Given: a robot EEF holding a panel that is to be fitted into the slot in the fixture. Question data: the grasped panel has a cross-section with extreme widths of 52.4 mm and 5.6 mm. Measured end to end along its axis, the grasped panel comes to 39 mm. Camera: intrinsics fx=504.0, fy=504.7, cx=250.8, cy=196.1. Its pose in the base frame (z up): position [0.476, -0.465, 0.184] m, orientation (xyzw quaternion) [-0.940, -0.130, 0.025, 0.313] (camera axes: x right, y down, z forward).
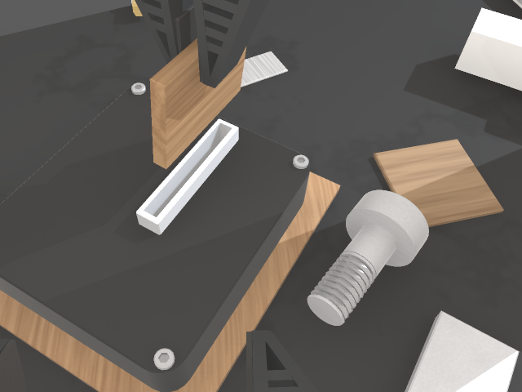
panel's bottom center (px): [200, 124]
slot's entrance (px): [190, 166]
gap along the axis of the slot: 10.7 mm
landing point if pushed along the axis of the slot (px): [201, 142]
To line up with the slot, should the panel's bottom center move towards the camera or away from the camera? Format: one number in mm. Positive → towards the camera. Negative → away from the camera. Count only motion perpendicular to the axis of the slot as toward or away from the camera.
12.1
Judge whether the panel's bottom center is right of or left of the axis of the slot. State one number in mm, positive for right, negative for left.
4.9
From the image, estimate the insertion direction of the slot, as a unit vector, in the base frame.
[0.00, 0.00, -1.00]
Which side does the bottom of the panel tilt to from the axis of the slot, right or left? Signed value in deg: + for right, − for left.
-5
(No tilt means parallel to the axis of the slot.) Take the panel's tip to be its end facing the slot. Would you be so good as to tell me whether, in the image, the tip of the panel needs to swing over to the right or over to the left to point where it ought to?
It needs to swing 5° over to the right.
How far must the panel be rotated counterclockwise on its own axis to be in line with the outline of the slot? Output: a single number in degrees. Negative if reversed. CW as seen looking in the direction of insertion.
0
